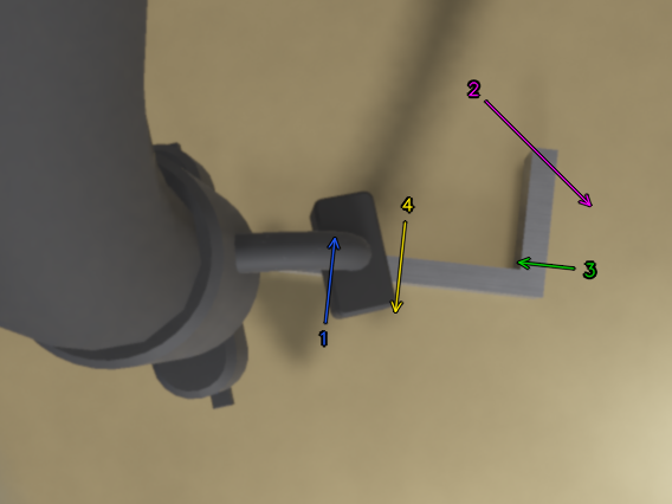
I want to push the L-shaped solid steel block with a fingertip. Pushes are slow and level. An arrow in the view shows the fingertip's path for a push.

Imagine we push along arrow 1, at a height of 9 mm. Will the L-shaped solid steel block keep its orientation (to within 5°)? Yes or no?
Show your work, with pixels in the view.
The push goes from [325, 322] to [334, 238].
In the view, it goes mostly up.
The center of mass is at [440, 254].
The push's line passes left of the center of mass.
Pushing up, left of the center of mass, turns it clockwise.
Answer: No
